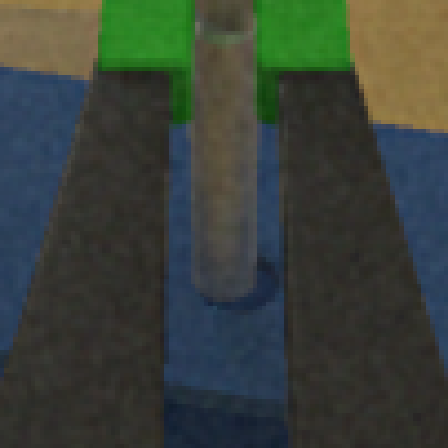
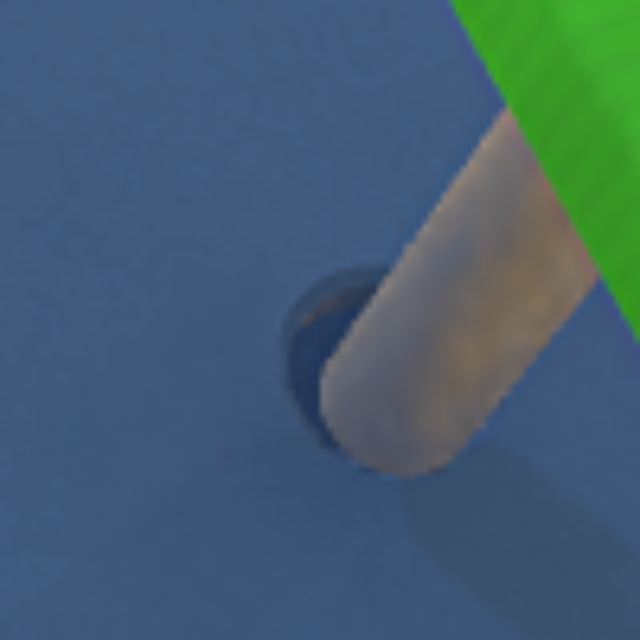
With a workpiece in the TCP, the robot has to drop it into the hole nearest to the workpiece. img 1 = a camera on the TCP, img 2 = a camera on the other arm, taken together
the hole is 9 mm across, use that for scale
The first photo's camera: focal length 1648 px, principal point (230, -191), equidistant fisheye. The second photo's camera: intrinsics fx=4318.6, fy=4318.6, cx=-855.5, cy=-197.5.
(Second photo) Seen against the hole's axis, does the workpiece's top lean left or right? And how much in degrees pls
0°
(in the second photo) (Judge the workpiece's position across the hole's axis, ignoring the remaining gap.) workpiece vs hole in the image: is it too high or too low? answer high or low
low
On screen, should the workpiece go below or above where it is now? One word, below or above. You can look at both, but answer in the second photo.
above
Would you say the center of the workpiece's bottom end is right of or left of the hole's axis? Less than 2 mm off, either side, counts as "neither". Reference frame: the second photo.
neither
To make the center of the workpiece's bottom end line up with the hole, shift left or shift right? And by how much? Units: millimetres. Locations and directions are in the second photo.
Right, 0.9 mm
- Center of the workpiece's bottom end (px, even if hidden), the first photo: (224, 280)
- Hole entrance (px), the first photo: (240, 277)
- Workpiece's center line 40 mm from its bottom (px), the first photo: (223, 15)
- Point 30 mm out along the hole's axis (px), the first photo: (241, 90)
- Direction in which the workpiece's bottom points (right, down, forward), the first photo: [0.00, 0.81, 0.58]
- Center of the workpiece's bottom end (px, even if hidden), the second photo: (391, 408)
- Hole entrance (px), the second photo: (389, 370)
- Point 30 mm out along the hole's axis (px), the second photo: (585, 103)
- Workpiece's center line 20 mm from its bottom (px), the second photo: (518, 240)
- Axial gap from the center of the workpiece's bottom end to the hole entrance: 2.3 mm
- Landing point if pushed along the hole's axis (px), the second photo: (378, 426)
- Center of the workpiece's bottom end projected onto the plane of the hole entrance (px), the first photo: (224, 293)
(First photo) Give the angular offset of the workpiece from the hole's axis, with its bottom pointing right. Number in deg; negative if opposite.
0
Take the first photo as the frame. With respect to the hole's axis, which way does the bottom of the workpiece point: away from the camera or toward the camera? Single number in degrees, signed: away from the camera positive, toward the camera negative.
0
